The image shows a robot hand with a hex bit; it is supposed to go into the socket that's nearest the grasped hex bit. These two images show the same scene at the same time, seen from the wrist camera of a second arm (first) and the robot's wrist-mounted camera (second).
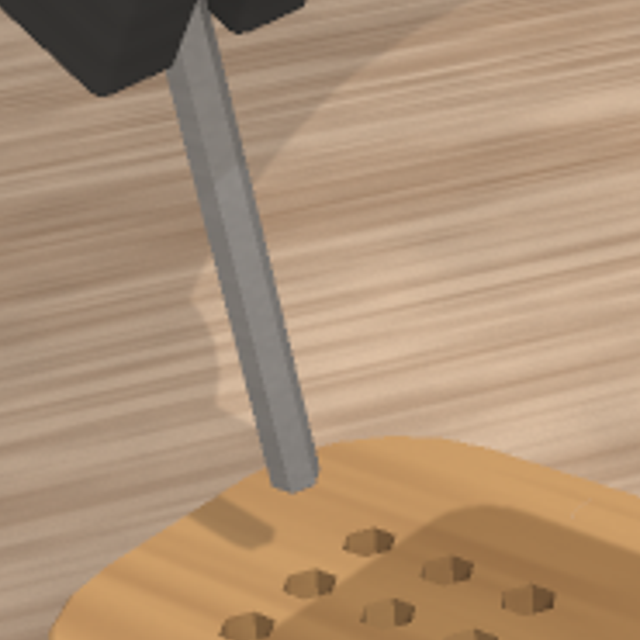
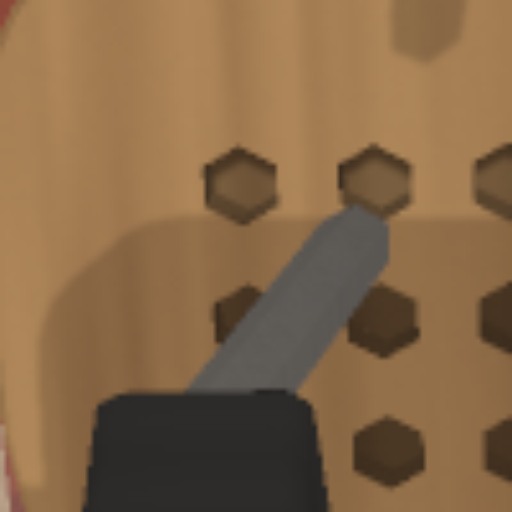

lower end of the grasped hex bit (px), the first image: (296, 480)
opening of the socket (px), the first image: (309, 584)
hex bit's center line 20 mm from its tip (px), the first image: (237, 241)
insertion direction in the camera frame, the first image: [0.07, 0.89, 0.45]
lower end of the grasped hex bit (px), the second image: (357, 239)
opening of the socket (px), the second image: (375, 184)
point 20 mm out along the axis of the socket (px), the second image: (340, 320)
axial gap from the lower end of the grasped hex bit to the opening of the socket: 8.8 mm
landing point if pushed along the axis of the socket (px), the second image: (371, 184)
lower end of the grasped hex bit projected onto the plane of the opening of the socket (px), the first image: (308, 585)

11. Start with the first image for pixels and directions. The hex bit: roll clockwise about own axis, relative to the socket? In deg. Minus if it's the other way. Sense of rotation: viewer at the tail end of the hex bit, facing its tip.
0

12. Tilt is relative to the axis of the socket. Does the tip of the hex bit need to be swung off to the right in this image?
No.

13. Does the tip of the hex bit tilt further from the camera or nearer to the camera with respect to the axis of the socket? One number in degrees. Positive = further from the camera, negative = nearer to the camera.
7

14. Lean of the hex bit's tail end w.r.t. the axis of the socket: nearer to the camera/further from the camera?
nearer
